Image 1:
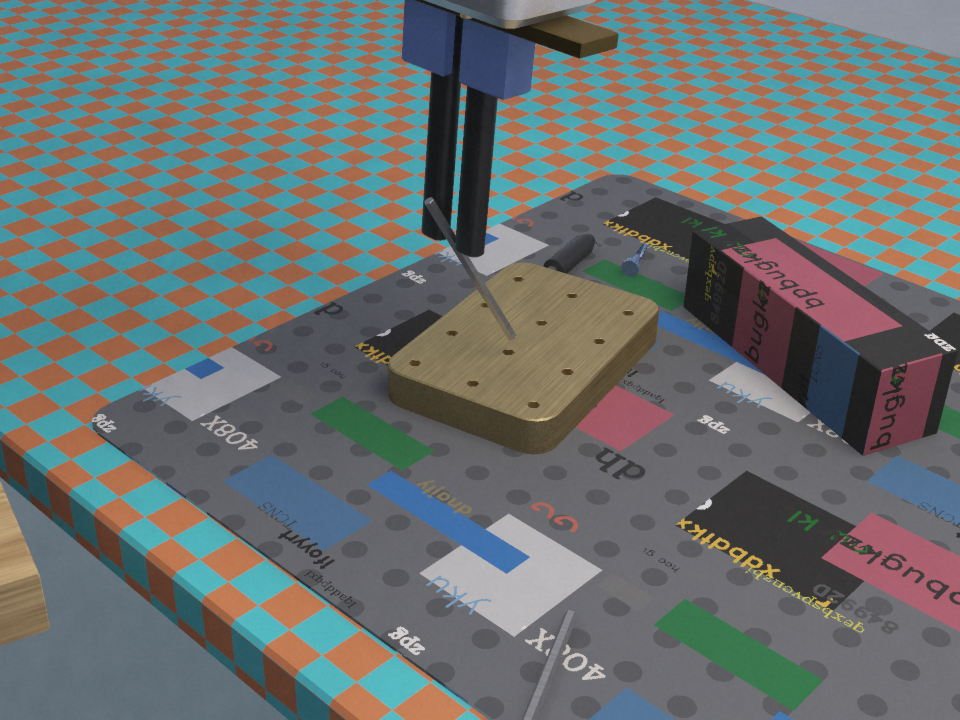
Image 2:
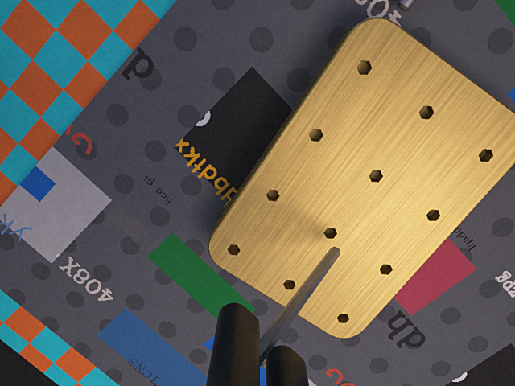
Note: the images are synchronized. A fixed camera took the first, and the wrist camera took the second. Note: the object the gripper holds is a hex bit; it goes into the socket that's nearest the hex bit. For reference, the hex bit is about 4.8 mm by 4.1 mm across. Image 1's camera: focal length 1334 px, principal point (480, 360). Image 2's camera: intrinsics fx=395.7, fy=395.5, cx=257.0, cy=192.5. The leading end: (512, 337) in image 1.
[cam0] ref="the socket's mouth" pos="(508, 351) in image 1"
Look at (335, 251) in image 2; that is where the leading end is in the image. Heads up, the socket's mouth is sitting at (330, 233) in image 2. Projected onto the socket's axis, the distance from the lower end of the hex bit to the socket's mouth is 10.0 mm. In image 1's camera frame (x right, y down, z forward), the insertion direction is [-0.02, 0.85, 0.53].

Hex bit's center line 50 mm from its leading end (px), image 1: (462, 255)
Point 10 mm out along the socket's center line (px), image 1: (509, 332)
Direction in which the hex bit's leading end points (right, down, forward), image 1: [0.43, 0.68, 0.60]
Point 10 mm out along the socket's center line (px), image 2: (333, 242)
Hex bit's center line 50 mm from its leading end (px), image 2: (277, 328)
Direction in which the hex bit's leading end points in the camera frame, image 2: [0.51, -0.37, 0.77]
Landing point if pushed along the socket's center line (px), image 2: (332, 241)
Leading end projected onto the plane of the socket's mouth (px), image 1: (511, 356)
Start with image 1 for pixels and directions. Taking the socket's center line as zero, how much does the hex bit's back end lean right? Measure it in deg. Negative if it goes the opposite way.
-27
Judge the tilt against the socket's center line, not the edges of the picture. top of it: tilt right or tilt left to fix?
right
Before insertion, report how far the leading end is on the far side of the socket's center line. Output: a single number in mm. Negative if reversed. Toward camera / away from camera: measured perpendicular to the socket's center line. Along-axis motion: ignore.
-3
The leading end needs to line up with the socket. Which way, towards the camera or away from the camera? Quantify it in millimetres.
Away, 3 mm
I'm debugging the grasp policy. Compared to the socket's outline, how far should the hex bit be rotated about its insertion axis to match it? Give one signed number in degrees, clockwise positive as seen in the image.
-12°
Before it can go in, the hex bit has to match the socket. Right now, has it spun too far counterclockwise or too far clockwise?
clockwise
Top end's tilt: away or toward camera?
toward
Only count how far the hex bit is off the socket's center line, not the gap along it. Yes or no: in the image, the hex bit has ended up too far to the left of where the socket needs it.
No
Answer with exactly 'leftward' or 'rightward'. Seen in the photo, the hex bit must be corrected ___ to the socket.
leftward
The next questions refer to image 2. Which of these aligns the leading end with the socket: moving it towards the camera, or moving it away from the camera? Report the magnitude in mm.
Towards, 4 mm
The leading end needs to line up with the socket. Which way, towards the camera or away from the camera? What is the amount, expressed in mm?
Towards, 4 mm
